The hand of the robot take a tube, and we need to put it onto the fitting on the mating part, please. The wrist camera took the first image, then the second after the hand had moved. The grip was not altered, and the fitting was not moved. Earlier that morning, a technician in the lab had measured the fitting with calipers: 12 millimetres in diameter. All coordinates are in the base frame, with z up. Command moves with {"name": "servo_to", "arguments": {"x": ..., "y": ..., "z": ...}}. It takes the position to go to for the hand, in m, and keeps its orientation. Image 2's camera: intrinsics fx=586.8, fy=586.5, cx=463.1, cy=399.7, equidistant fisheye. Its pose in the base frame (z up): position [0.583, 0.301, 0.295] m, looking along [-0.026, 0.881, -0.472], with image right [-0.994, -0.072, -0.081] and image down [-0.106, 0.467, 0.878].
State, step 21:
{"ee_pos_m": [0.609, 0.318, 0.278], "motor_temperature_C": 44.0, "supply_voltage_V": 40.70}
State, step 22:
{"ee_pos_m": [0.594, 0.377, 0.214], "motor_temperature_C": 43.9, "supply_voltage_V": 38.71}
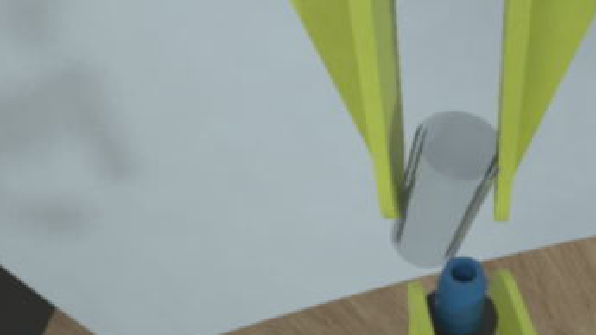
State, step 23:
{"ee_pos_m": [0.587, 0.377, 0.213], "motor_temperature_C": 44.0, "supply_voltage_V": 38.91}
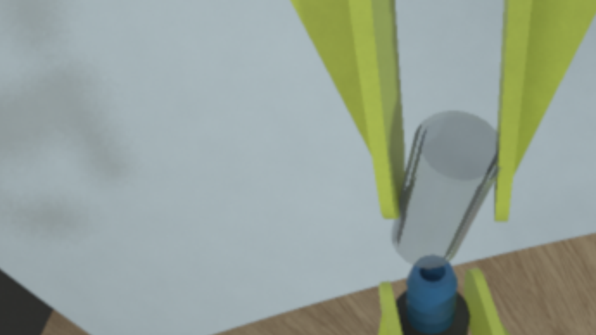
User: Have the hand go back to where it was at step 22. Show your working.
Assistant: Now at [0.587, 0.377, 0.213]
Move by [0.007, 0.000, 0.001]
x: 0.587 + 0.007 = 0.594
y: 0.377 + 0.000 = 0.377
z: 0.213 + 0.001 = 0.214
Final answer: {"name": "servo_to", "arguments": {"x": 0.594, "y": 0.377, "z": 0.214}}
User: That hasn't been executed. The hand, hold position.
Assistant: {"name": "servo_to", "arguments": {"x": 0.587, "y": 0.377, "z": 0.213}}
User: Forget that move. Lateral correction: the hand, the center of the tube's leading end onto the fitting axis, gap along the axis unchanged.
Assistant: {"name": "servo_to", "arguments": {"x": 0.585, "y": 0.377, "z": 0.213}}
